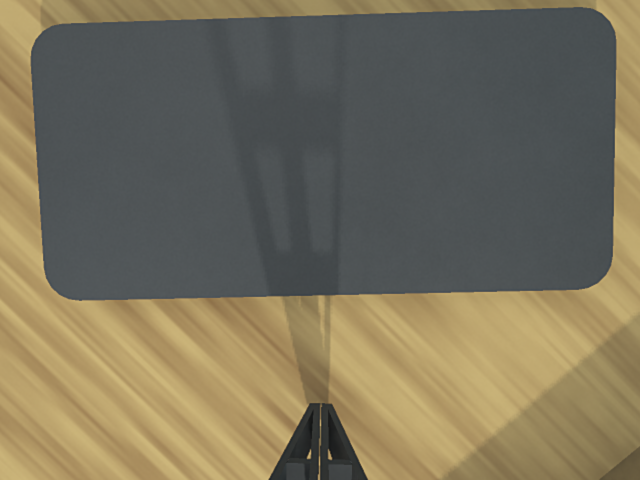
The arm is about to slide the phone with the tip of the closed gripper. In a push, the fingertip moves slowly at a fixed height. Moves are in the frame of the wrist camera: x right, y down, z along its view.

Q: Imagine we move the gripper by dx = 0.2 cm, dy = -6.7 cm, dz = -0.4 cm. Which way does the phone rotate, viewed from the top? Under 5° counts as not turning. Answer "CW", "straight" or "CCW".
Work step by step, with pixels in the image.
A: The push goes from [320, 420] to [325, 195].
In the image, it goes mostly up.
The center of mass is at [323, 160].
The push's line passes through the center of mass.
Pushing up, through the center of mass, slides it with almost no turn.
Answer: straight

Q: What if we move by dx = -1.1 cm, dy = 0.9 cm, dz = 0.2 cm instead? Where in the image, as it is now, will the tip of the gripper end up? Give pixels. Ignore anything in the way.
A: [283, 449]
